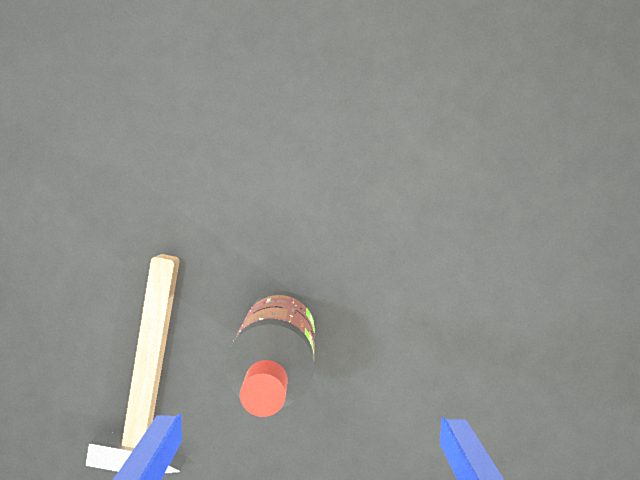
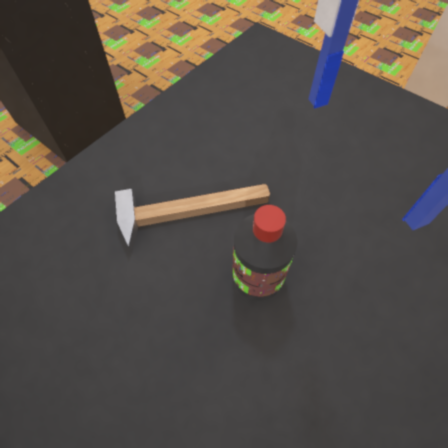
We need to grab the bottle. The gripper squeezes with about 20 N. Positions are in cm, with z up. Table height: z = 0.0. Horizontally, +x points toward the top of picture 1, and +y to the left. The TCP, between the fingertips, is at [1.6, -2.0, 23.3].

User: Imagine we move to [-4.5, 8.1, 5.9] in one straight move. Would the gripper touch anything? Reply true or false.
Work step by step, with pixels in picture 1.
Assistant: Path of the gripper's tip: [311, 428] to [187, 377]
Height above the table: 23.3 cm to 5.9 cm
After 13.9 cm, a finger hits the bottle at [286, 383].
Answer: true

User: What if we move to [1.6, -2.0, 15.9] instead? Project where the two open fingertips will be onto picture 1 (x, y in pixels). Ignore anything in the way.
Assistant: [223, 351] and [402, 354]

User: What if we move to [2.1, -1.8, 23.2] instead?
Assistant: [177, 414] and [435, 418]

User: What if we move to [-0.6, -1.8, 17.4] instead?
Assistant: [214, 403] and [402, 406]

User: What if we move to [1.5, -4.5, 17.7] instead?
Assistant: [265, 367] and [457, 370]

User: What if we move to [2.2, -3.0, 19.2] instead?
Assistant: [229, 367] and [436, 370]

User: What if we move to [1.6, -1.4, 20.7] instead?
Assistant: [185, 394] and [409, 397]

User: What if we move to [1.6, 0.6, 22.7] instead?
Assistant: [119, 418] and [369, 422]

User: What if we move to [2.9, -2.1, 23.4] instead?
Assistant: [182, 395] and [445, 398]
